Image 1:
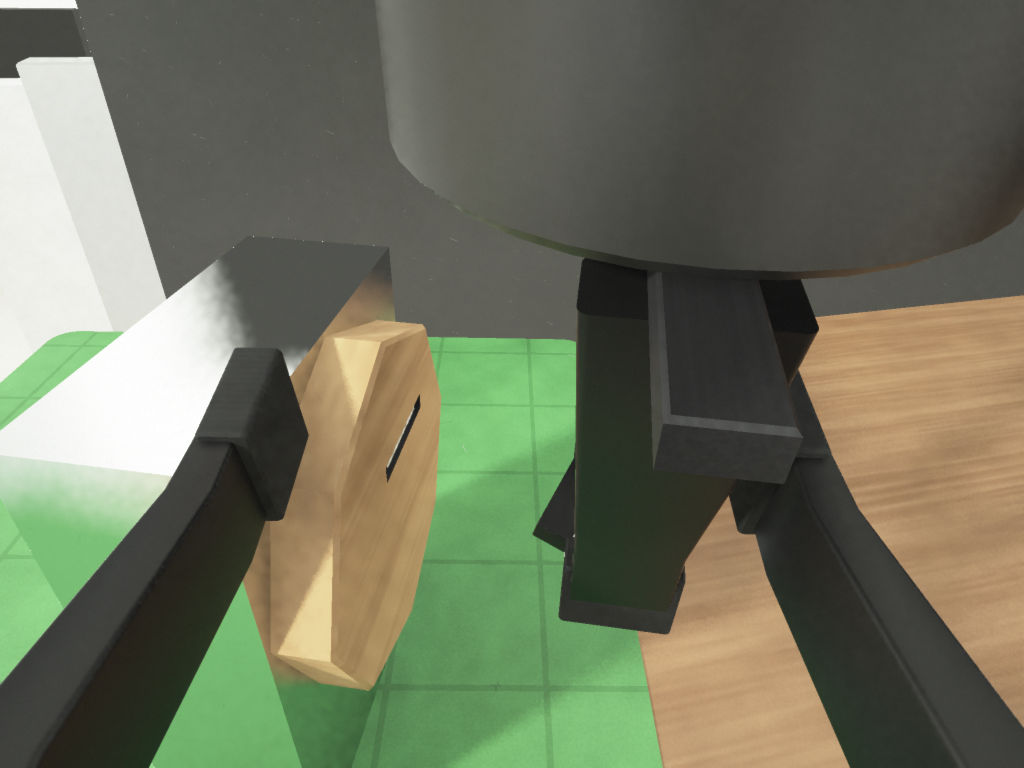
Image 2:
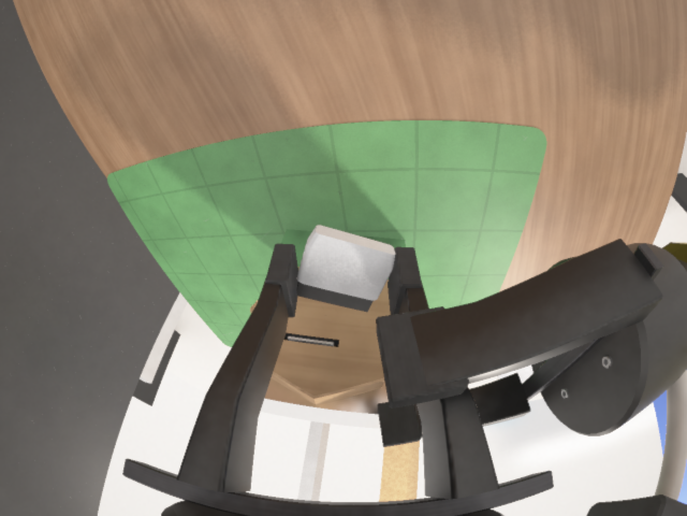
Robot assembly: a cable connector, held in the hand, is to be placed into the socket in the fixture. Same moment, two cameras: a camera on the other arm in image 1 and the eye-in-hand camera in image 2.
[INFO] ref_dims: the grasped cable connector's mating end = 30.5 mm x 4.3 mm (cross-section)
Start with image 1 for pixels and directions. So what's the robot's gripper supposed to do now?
Tilt the cable connector's rear end 22° up in the image, pivoting on its leading end. Twist it 5° clockwise, as seen from its rear end. Shift the cable connector 7 mm up in the image and 11 mm away from the camera. Then push it straight in.

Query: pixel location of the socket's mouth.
[404, 435]

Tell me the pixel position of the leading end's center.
[560, 482]

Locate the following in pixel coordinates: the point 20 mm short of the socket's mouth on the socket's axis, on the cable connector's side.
[482, 443]

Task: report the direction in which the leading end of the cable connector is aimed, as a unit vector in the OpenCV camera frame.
[-0.88, -0.45, 0.16]

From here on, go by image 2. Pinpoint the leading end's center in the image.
[332, 301]

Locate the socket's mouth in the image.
[310, 339]

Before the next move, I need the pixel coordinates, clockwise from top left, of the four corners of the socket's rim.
[283, 332], [339, 339], [338, 347], [281, 339]

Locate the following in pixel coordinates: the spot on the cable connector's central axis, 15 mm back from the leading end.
[343, 272]

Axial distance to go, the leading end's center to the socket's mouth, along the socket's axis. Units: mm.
40 mm

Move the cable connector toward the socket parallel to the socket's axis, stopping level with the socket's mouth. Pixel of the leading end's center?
[333, 345]

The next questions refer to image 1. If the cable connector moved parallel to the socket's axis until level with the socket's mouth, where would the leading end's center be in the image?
[389, 462]
